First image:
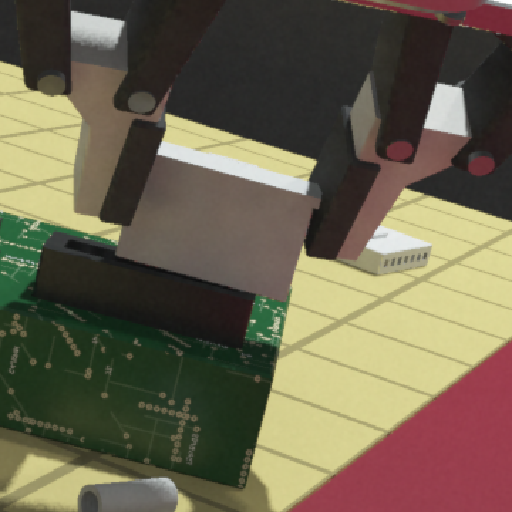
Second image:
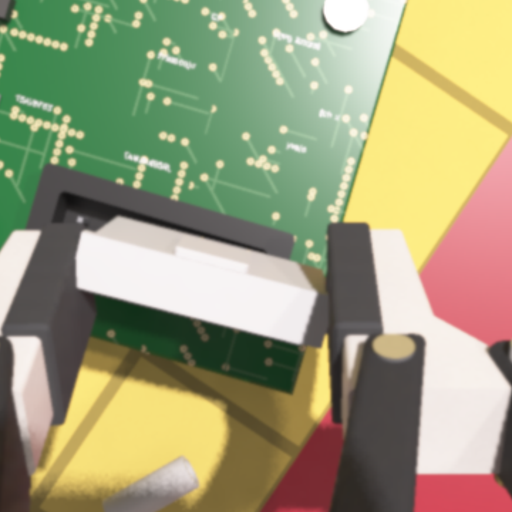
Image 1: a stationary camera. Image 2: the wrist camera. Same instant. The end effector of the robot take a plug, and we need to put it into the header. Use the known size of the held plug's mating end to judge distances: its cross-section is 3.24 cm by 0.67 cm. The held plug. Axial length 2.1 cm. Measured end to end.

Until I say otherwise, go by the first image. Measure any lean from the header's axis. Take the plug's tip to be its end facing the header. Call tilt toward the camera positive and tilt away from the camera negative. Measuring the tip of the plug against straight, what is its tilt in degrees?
-9°

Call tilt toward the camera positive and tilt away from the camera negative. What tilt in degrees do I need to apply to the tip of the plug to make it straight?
+9°

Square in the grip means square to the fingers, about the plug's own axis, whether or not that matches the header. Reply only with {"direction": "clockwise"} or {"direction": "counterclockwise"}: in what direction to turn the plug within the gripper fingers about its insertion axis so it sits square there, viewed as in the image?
{"direction": "counterclockwise"}

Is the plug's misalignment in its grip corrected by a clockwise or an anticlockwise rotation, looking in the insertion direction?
Anticlockwise

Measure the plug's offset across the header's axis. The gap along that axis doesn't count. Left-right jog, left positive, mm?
9.2 mm

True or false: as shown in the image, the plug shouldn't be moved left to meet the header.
False

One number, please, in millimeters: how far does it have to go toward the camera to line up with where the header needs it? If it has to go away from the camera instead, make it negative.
-1.1 mm

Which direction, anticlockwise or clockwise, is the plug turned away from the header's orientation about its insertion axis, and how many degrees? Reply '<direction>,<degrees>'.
anticlockwise,2
